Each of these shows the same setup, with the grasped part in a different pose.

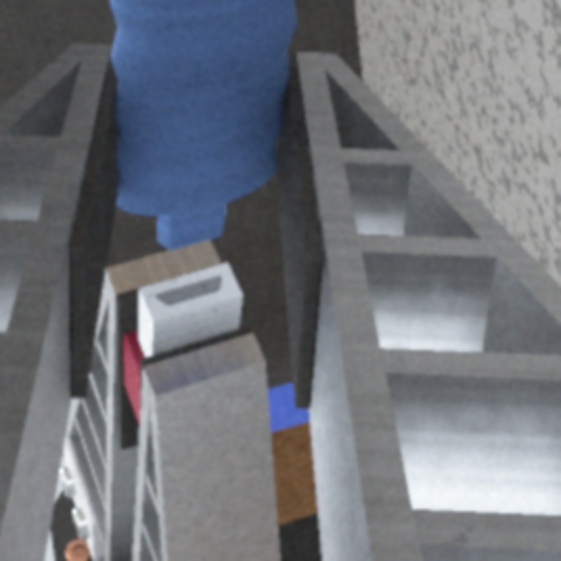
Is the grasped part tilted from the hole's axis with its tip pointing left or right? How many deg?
0°
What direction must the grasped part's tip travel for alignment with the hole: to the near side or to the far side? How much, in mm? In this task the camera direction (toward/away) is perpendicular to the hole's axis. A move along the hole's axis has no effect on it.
0 mm
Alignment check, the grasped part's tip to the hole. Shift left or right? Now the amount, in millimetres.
0 mm

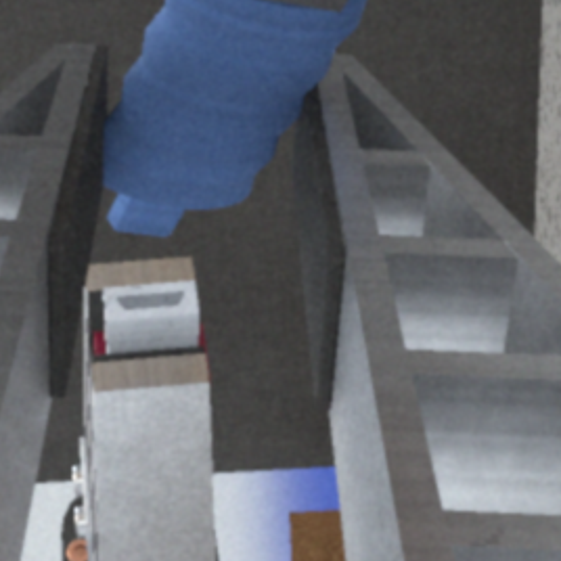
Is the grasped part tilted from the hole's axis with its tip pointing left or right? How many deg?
17° left
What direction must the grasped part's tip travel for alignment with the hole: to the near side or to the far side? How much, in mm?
1 mm to the far side
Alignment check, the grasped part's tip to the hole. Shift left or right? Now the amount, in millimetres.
1 mm right

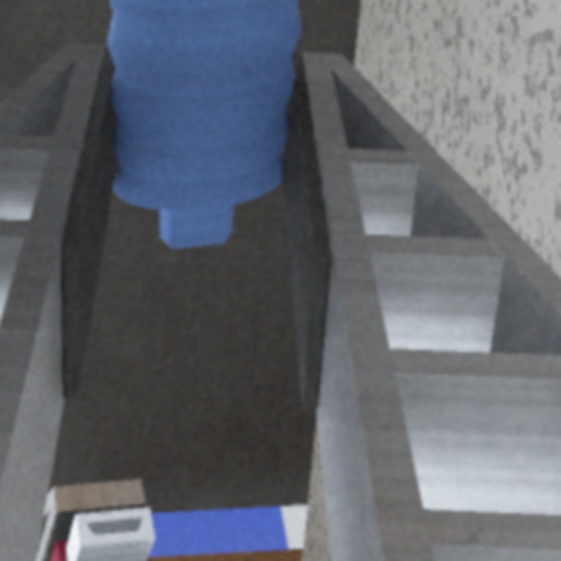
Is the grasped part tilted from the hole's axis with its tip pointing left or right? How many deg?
9° right
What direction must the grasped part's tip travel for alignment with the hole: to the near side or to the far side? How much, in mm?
1 mm to the near side
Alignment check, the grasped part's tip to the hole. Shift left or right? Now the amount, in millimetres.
1 mm right

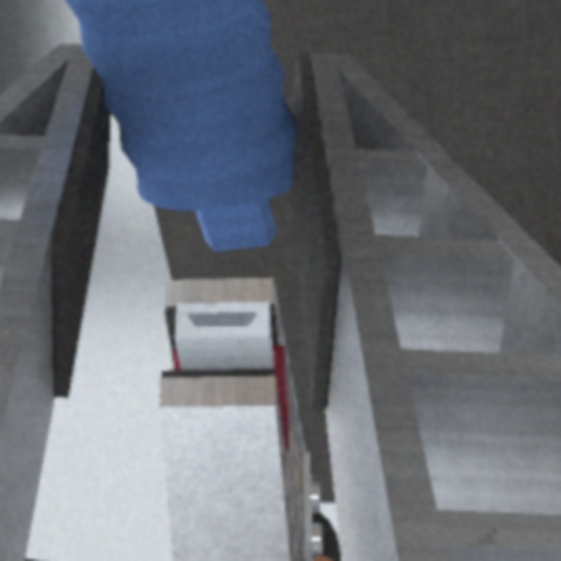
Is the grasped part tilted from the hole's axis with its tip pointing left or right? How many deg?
8° right
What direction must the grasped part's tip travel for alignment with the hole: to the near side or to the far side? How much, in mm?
2 mm to the far side
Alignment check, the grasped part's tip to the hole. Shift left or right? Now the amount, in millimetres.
3 mm left

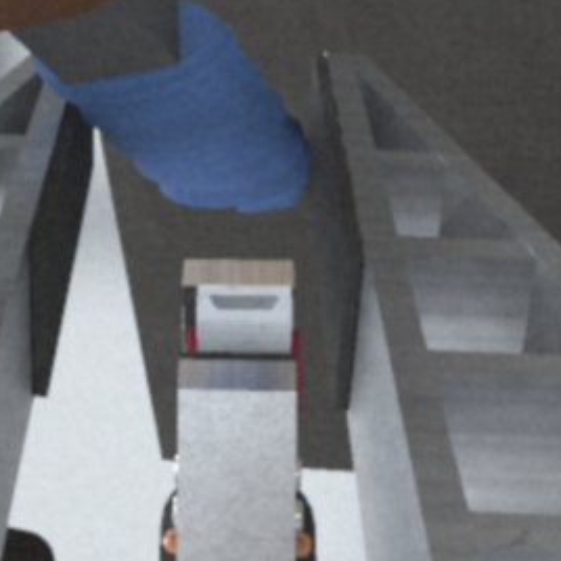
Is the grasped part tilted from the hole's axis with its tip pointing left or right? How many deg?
18° right
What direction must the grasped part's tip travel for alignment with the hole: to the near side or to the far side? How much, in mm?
5 mm to the near side
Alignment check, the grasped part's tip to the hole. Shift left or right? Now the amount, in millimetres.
2 mm left

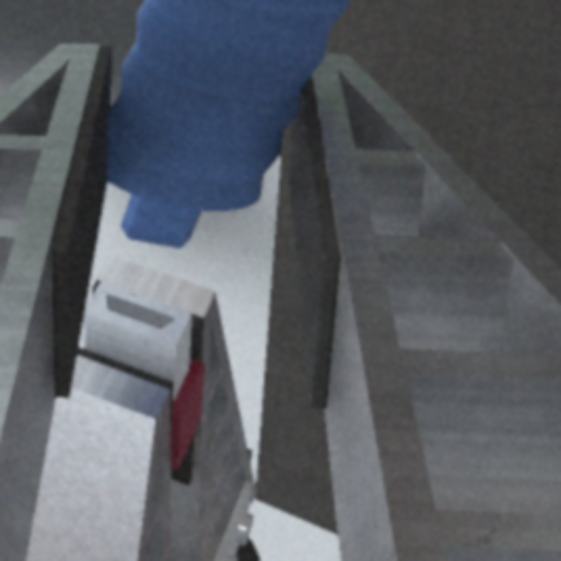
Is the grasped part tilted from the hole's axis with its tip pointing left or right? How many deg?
12° left
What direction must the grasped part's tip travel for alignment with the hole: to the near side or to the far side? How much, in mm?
4 mm to the near side
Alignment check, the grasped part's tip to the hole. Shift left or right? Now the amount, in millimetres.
2 mm left

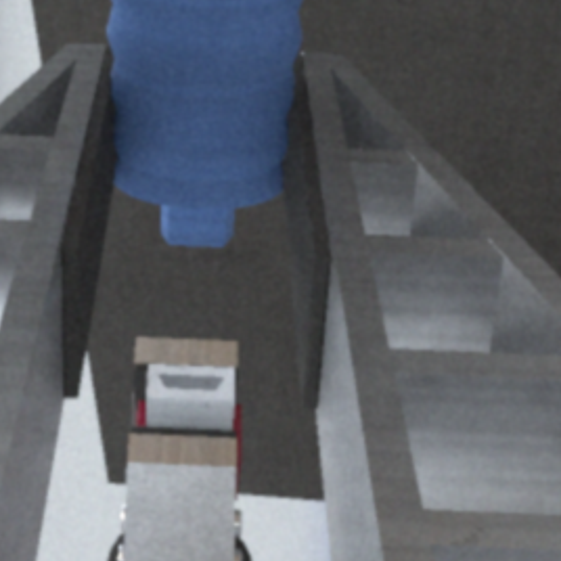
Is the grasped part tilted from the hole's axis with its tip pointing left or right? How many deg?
0°
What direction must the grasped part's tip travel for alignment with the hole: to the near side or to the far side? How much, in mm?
0 mm
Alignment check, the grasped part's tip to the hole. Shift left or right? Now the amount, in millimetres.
0 mm

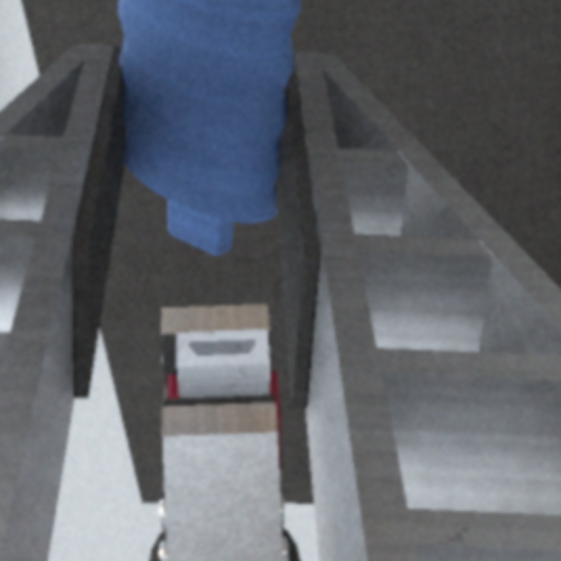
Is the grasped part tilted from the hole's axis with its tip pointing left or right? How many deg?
3° left
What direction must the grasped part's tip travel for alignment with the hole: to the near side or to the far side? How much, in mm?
1 mm to the near side
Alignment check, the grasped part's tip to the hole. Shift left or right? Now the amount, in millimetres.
2 mm right
